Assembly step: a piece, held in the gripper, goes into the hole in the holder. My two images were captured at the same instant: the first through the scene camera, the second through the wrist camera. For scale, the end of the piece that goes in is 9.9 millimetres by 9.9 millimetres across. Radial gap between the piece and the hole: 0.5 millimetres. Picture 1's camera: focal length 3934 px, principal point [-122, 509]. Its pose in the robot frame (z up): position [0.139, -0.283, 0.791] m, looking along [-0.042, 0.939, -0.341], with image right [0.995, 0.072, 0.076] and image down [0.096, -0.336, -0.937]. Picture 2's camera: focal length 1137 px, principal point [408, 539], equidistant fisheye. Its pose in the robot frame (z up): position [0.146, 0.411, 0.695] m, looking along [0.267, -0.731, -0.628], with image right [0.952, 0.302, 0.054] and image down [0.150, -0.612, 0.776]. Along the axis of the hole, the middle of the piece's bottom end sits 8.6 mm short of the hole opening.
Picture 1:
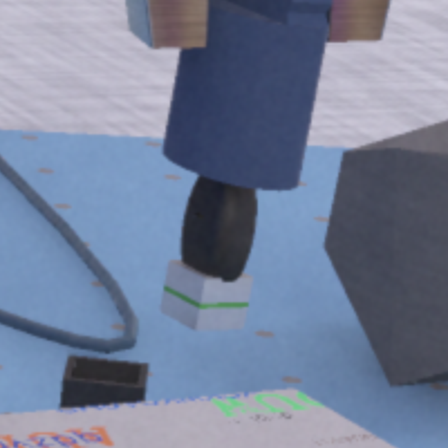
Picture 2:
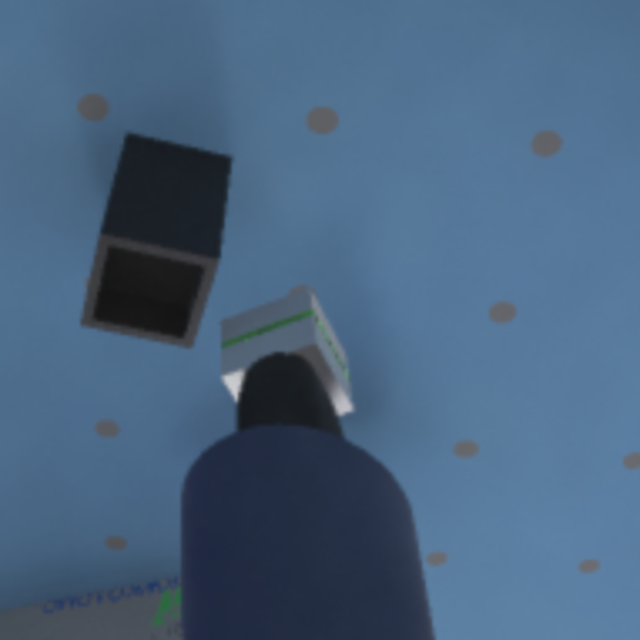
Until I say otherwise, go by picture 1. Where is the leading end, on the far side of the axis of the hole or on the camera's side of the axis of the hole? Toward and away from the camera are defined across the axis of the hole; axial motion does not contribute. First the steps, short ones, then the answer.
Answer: Picture 1: leading end at [201, 321], hole at [106, 371]
Picture 2: leading end at [283, 335], hole at [147, 293]
Let g be the gap along the axis, d the offset away from picture 1's camera, and s the offset to the right in picture 1
s ≈ 14.6 mm
In picture 1 it looks 9.7 mm out along the axis: 0.95 g + 0.3 d = 9.7
In picture 2 it looks 1.9 mm out along the axis: 0.63 g - 0.77 d + 0.03 s = 1.9
Solving: g = 8.6 mm, d = 5.1 mm
=> Far side

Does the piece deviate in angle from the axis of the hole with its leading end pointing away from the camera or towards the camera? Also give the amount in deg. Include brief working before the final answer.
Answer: If it were straight, the piece would be seen about 73° from end-on
It's seen about 75° from end-on
Its back end leans 75 - 73 = 2° away from the camera, so its leading end points towards the camera
=> Towards, 2°

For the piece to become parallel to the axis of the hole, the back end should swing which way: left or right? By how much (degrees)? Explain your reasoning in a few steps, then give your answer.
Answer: Leading end at [201, 321]
50 mm back along its center line: [256, 22]
If it were straight, that would be at [233, 21]
The difference has a component of 23.1 px right
At about 6.3 px/mm, that's 23.1 / 6.3 = 3.7 mm
Its back end leans asin(3.7 / 50) = 4° that way, so its leading end points left
=> Left, 4°
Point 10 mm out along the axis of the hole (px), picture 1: [112, 312]
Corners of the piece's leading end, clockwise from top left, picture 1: [161, 312], [206, 311], [241, 329], [195, 330]
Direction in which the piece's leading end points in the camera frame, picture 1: [-0.15, 0.94, 0.32]
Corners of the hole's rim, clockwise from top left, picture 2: [108, 245], [206, 266], [184, 339], [91, 319]
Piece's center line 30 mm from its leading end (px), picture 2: [304, 561]
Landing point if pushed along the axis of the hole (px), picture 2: [285, 284]
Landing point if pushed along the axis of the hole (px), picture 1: [195, 370]
